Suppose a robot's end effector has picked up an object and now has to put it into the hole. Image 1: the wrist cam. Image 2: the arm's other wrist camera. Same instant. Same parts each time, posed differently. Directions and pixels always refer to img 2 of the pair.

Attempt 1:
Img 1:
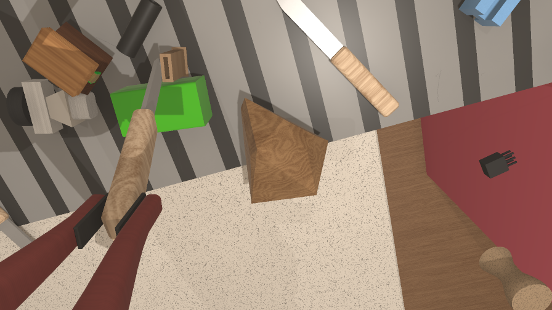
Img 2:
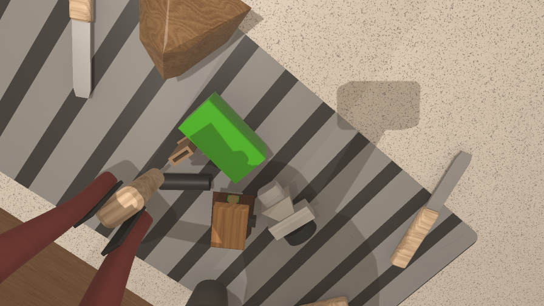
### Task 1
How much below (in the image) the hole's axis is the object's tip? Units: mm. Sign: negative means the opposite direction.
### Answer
-0.7

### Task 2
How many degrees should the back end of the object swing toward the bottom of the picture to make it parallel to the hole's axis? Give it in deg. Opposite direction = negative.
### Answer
17

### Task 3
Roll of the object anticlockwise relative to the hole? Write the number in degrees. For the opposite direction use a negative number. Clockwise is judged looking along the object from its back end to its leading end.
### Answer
-1

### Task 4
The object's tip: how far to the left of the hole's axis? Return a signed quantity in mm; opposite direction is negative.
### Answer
6.5
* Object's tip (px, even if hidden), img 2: [162, 169]
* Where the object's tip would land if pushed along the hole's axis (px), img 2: [173, 155]

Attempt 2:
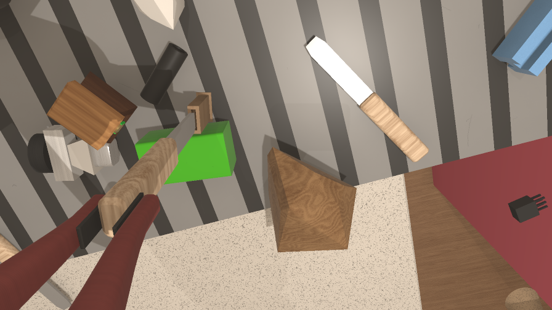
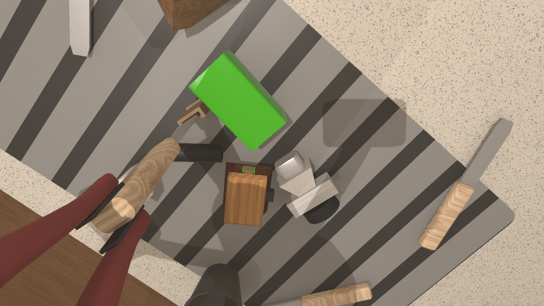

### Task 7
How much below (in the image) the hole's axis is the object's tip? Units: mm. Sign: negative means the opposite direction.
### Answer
0.0

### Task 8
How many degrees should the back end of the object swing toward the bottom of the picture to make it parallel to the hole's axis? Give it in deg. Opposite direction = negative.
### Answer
0

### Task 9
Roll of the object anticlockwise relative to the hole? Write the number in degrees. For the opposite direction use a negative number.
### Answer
0

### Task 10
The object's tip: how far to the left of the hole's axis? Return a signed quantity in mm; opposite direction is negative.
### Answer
0.0
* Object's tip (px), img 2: [191, 118]
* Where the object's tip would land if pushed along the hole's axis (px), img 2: [191, 118]

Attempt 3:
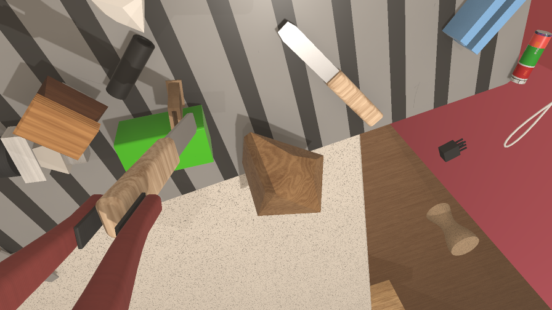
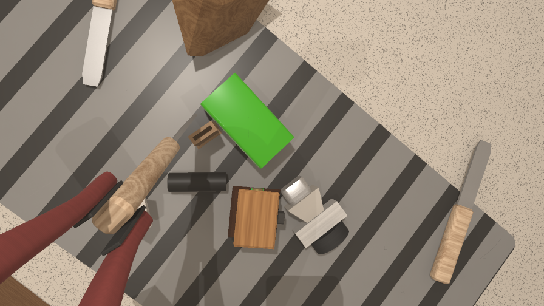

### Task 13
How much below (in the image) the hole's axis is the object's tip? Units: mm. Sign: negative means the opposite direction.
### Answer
-10.5

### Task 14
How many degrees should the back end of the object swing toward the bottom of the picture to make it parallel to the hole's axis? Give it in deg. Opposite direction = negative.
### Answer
-20

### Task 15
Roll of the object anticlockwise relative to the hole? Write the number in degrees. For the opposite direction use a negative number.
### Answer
11

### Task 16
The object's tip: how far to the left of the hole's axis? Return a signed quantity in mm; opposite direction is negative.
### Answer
8.2
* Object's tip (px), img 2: [191, 118]
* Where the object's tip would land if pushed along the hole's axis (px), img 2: [191, 119]
